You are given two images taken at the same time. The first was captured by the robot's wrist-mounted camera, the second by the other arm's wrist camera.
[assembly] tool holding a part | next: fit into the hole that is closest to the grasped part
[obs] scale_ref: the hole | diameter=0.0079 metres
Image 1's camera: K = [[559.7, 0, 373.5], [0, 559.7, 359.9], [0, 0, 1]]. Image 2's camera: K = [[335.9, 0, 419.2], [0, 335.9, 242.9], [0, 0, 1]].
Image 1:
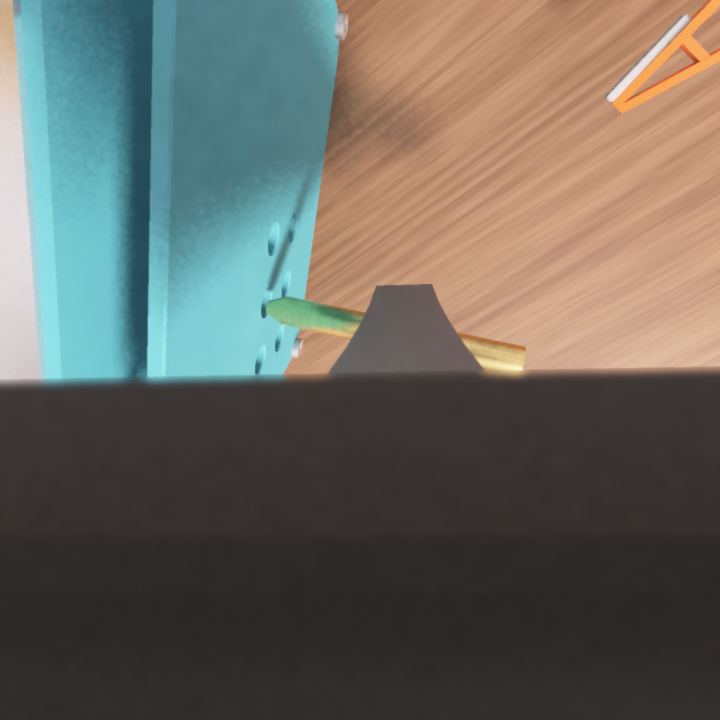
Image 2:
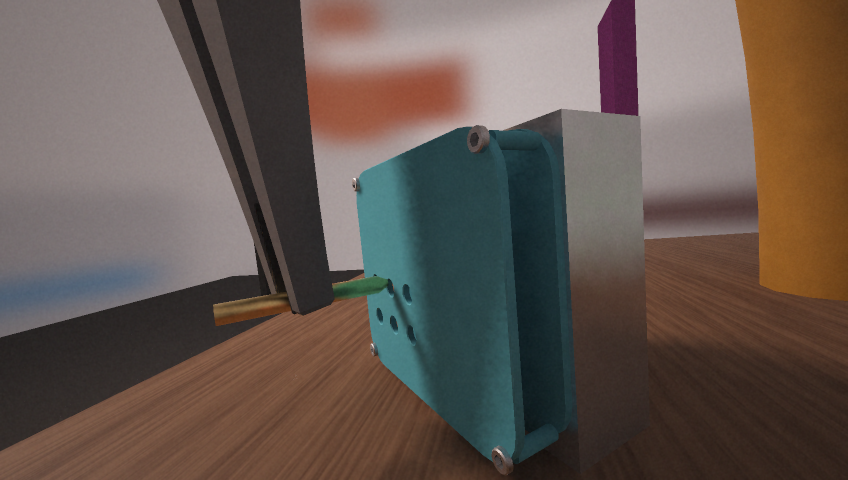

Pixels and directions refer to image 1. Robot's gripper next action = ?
Move the part 1.0 mm up in the image and 2.5 mm farther from the camera. Then push it straight in.
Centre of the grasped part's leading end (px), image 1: (268, 306)
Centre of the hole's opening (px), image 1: (266, 302)
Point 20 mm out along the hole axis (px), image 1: (339, 319)
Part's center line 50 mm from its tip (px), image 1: (457, 347)
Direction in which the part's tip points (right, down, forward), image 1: [-0.97, -0.21, 0.09]
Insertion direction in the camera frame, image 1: [-0.97, -0.23, 0.07]
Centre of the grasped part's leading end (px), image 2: (386, 282)
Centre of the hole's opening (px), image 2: (390, 288)
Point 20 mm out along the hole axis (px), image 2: (346, 297)
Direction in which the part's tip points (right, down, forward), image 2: [0.86, -0.11, 0.49]
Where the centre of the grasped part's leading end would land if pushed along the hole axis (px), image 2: (389, 282)
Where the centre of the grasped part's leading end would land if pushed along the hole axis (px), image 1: (263, 305)
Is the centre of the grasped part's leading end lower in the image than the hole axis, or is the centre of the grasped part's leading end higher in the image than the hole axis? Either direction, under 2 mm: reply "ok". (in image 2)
Higher
